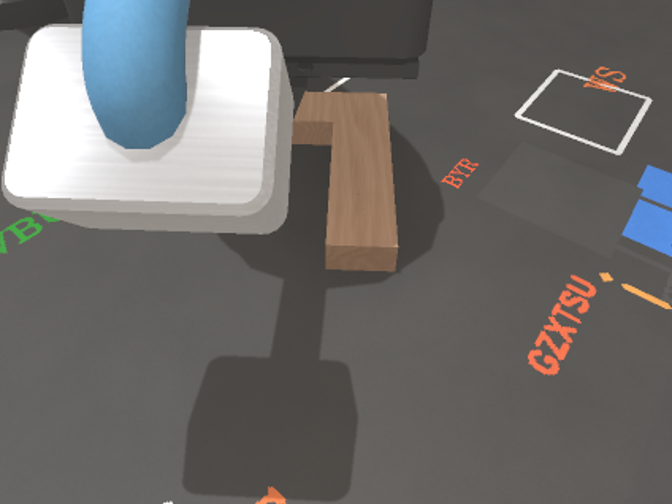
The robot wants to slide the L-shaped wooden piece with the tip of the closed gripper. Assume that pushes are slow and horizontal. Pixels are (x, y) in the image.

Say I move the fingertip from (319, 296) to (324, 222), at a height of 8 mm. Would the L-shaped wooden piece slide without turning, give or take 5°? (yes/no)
yes
